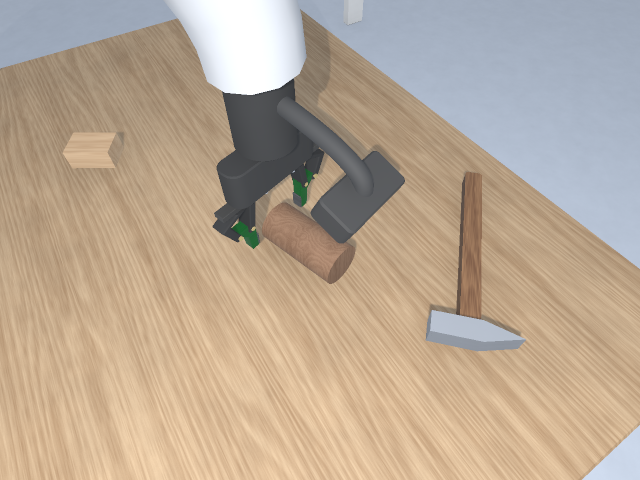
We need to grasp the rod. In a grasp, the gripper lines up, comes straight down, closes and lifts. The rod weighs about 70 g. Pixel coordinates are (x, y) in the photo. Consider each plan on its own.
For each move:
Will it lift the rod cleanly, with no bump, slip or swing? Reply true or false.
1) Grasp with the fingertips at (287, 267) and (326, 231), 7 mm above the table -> true
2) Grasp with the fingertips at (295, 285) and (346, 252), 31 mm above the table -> false
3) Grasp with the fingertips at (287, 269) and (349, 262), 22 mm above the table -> false
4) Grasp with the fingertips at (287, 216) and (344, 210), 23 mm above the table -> false
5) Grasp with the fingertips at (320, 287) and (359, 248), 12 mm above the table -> true
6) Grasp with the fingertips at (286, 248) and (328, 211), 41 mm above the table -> false
